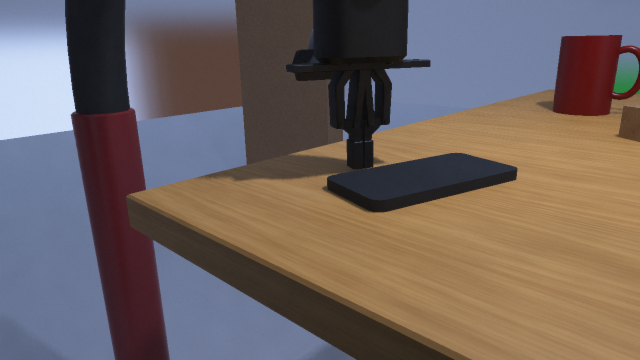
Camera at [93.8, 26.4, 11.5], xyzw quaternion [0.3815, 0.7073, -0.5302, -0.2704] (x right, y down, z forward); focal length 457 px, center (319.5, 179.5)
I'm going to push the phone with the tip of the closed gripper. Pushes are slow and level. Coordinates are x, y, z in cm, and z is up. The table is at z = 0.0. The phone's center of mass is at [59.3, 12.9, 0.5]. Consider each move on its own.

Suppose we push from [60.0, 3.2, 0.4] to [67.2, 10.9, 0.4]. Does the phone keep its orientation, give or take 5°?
No

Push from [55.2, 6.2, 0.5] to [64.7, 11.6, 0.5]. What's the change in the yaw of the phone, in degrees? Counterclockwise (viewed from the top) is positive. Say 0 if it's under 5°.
34

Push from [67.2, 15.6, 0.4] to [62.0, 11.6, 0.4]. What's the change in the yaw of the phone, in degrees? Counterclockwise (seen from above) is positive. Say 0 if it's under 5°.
-23

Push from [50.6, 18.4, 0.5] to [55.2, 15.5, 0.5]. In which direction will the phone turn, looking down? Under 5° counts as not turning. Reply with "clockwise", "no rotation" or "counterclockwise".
no rotation
